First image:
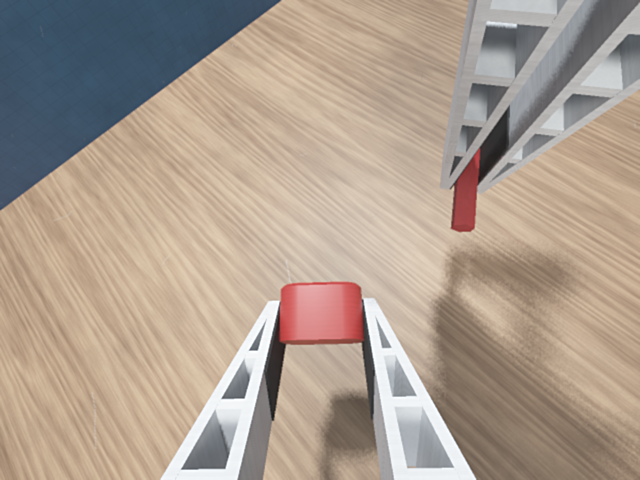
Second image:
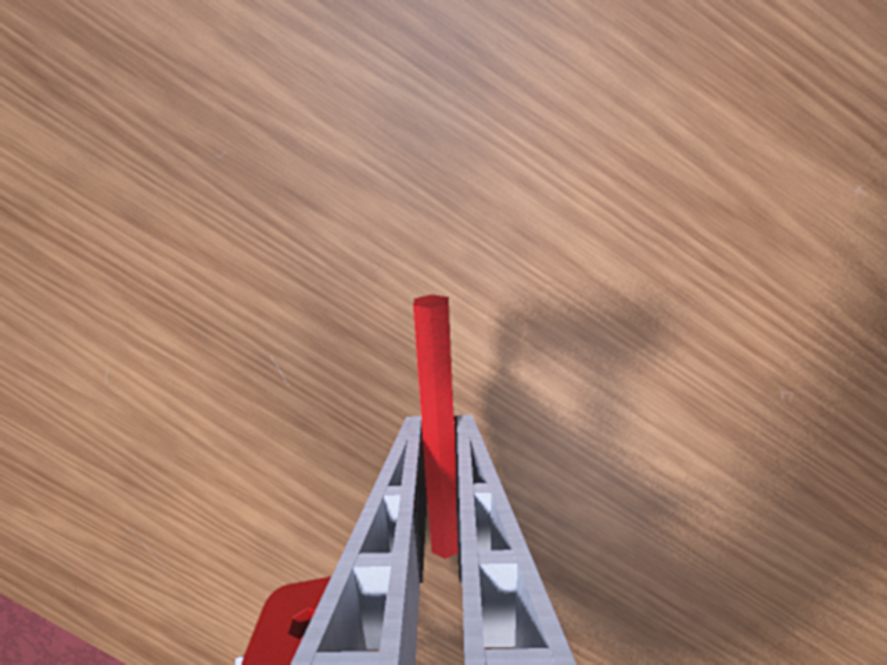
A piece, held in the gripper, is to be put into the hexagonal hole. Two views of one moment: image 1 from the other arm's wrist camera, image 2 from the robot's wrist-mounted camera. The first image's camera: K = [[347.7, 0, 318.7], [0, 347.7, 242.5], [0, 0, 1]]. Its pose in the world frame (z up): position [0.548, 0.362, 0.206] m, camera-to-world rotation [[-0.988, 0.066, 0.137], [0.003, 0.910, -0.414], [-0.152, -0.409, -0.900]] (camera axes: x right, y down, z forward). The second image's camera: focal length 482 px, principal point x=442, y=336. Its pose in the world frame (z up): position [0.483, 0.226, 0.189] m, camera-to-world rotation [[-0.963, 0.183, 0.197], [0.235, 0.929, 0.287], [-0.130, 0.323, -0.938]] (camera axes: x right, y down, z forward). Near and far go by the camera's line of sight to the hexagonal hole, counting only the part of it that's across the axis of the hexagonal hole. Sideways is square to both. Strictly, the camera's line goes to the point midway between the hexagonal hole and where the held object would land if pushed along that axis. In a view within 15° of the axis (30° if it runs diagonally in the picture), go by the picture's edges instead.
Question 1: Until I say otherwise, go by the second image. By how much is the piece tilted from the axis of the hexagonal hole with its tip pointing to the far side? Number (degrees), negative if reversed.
+7

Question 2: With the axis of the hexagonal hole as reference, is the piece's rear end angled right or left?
Right

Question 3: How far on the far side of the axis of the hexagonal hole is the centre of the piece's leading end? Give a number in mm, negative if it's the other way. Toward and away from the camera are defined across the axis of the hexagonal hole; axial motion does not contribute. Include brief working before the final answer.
The second image: tip at x=445, y=546, hexagonal hole at x=303, y=622
The first image: tip at x=462, y=228, hexagonal hole at x=331, y=289
Let g be the gap along the axis, d the offset away from the second image's camera, and s the offset to the right in the second image
s ≈ 39.6 mm
In the second image it looks -5.6 mm out along the axis: 0.72 g + 0.69 d - 0.12 s = -5.6
In the first image it looks 19.6 mm out along the axis: 0.98 g - 0.18 d - 0.09 s = 19.6
Solving: g = 19.6 mm, d = -21.7 mm
=> -21.7

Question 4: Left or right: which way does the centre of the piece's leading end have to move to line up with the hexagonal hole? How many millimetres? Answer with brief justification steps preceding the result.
Tip at x=445, y=546, hexagonal hole at x=303, y=622
Gap along the axis ≈ 19.6 mm
Pushed straight in, it lands at x=463, y=600
Its miss has a component of 157.1 px right
Scale that way ≈ 3.96 px/mm
Offset = 157.1 / 3.96 = 39.7 mm
=> Left, 39.7 mm
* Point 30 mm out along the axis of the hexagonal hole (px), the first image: x=329, y=207
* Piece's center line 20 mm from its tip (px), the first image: x=466, y=176
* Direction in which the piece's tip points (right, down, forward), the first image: [-0.18, 0.94, -0.28]
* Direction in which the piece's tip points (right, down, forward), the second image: [0.04, 0.91, 0.42]
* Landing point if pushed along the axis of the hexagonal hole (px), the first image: x=471, y=285

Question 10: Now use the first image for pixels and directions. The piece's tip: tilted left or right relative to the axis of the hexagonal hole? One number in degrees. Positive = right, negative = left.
-12

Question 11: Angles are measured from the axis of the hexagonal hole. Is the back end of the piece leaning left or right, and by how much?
Right, 12°
